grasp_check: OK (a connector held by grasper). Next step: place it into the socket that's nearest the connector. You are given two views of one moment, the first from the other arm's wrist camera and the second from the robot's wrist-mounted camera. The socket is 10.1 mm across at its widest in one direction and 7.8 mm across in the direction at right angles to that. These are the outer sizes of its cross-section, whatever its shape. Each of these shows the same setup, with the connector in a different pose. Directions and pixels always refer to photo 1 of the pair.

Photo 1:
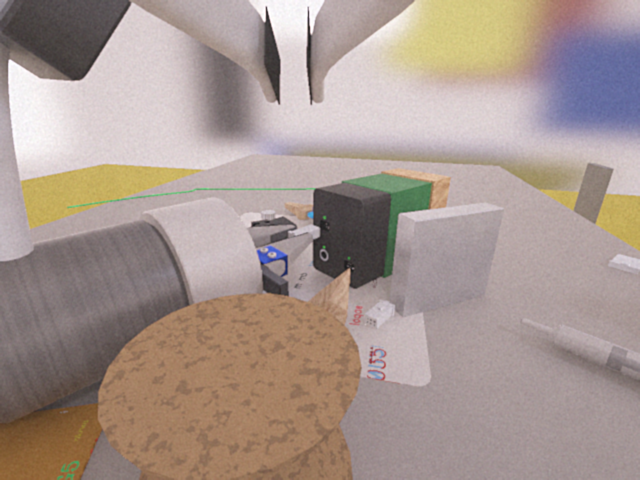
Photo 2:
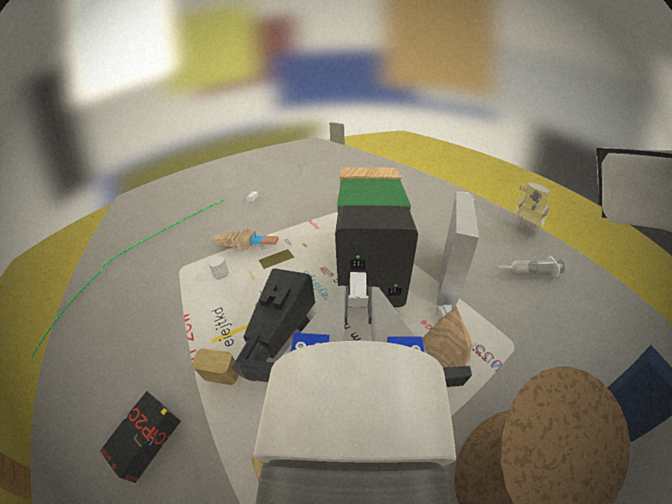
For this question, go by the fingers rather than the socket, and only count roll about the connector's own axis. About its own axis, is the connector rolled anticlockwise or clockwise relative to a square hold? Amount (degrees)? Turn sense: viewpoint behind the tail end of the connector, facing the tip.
0°
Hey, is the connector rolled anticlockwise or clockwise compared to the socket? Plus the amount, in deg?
Clockwise, 2°
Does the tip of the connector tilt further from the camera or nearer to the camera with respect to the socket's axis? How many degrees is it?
Nearer, 1°

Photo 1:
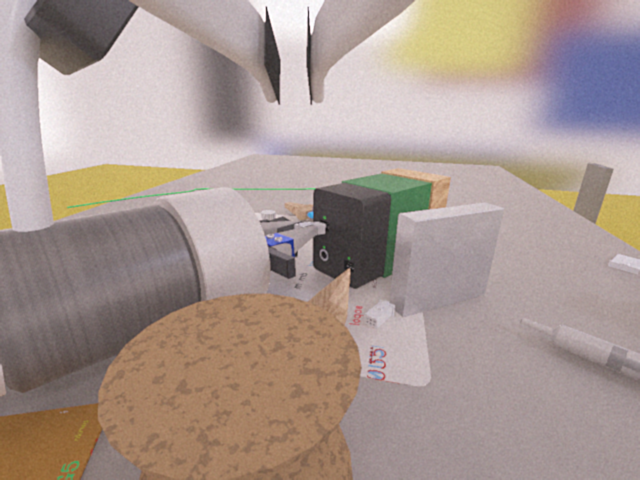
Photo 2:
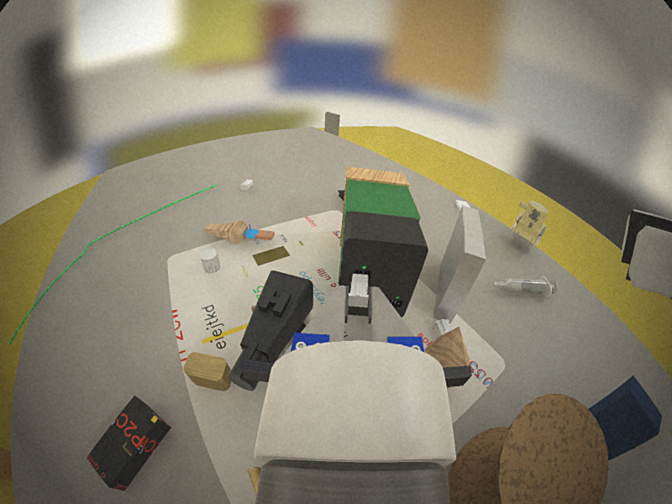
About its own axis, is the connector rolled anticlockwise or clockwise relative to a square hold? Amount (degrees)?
0°
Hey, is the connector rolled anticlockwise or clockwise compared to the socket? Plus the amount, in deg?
Anticlockwise, 4°
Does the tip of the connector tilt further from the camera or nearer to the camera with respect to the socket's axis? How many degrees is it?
Nearer, 2°

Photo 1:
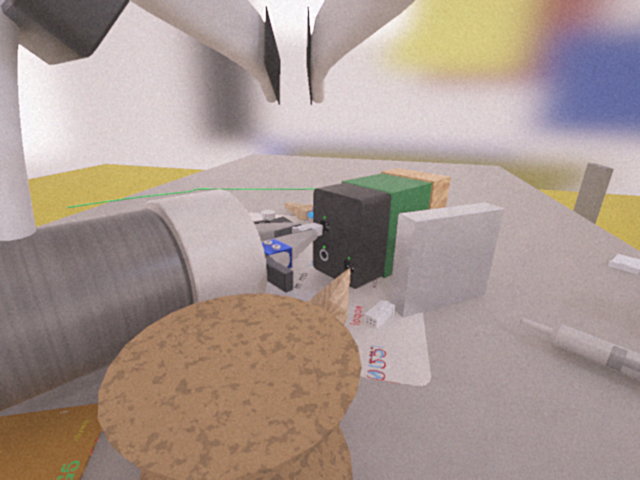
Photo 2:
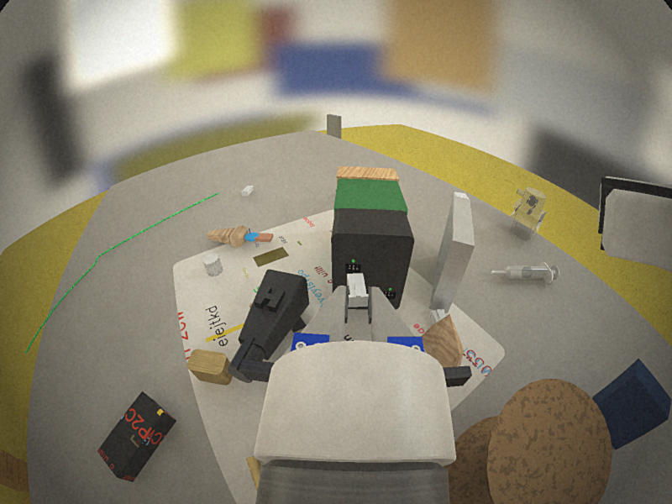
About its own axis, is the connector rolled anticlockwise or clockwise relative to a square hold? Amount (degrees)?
0°
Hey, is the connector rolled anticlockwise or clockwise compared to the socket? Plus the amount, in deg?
0°
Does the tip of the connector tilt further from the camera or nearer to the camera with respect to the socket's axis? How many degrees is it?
Further, 6°
